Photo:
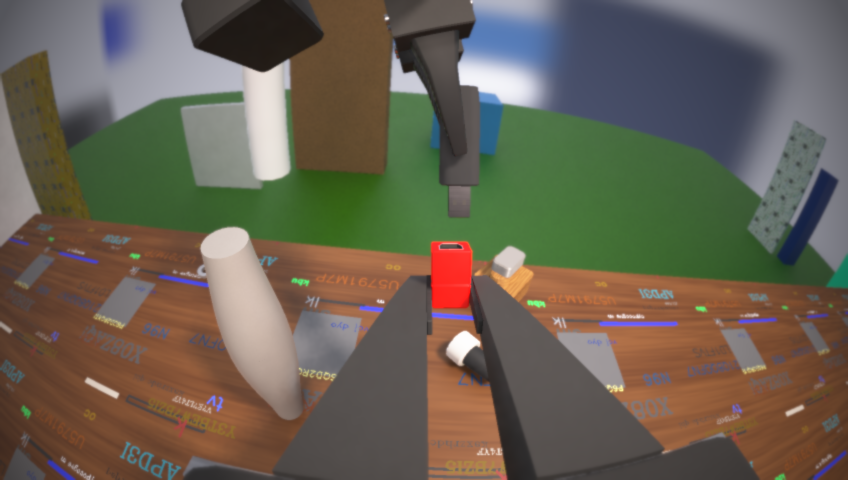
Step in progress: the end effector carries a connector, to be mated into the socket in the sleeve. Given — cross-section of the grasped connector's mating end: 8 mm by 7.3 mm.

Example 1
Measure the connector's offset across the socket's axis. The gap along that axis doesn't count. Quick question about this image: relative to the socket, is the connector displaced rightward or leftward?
It's displaced rightward.
